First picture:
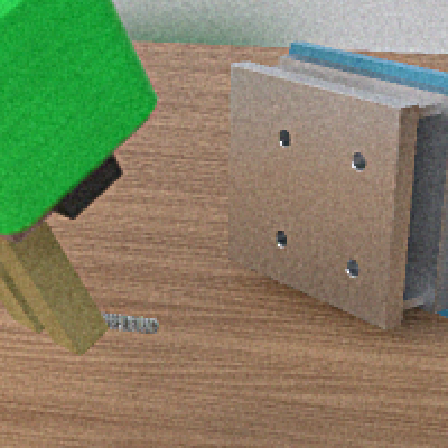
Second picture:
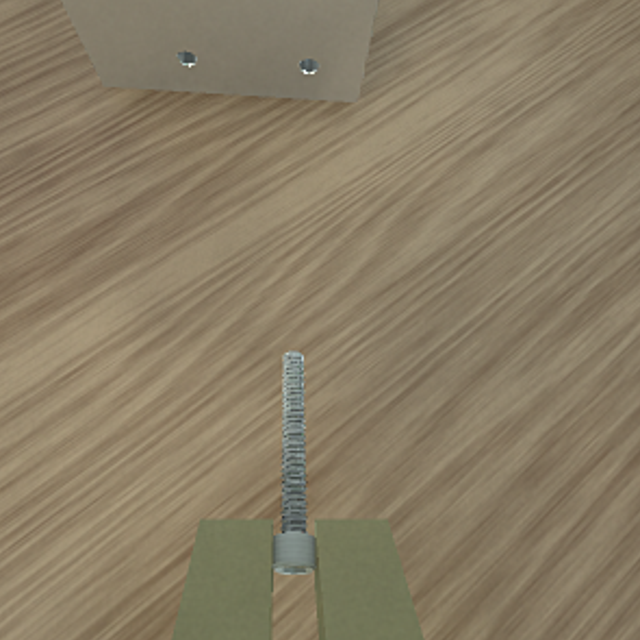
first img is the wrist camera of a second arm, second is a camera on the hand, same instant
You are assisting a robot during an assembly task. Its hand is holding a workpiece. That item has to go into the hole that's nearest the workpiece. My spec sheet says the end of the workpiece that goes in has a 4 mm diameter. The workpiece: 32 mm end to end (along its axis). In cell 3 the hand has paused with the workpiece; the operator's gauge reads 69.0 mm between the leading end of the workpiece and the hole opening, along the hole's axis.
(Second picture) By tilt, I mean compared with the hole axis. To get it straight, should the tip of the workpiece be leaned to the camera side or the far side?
Lean it 21° to the camera side.
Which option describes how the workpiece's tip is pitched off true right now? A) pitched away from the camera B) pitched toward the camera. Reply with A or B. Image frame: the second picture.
A
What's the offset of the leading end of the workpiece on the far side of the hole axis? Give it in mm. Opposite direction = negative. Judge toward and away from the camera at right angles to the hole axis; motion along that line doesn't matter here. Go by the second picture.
-0.7
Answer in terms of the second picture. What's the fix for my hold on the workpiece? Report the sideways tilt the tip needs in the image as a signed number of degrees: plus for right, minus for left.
4°
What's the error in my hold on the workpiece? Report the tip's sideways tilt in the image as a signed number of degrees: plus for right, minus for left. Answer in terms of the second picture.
-4°
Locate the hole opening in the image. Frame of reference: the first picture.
(352, 268)
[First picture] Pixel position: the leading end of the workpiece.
(154, 326)
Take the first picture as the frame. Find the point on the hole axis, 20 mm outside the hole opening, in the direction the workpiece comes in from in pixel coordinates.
(299, 284)
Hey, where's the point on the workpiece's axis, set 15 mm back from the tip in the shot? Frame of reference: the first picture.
(108, 321)
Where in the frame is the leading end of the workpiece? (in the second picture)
(293, 356)
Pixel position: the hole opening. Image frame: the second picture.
(309, 66)
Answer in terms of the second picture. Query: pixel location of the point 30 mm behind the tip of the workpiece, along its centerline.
(294, 555)
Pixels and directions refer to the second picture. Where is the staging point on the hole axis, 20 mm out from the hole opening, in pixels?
(304, 133)
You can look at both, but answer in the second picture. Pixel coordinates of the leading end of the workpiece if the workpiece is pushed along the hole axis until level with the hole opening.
(312, 64)
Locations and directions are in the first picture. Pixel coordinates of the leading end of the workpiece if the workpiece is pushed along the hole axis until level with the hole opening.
(354, 267)
